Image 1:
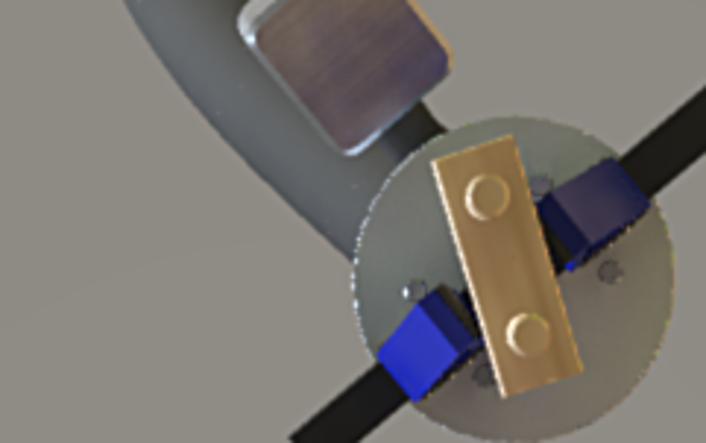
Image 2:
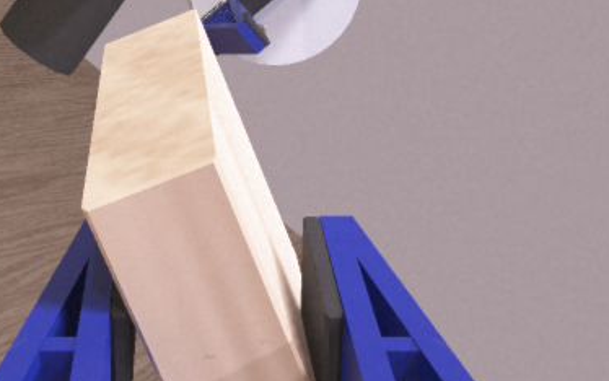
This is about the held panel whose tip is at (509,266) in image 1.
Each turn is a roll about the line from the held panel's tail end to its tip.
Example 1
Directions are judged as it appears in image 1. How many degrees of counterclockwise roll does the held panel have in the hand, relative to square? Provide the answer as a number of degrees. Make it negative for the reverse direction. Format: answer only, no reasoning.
-22

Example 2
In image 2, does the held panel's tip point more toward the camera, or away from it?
Away

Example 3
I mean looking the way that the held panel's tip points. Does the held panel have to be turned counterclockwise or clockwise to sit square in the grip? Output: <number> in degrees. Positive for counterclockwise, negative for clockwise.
-22

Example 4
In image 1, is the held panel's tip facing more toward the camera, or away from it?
Toward

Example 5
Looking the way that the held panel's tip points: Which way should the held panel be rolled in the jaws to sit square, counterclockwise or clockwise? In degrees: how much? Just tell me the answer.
22 degrees clockwise
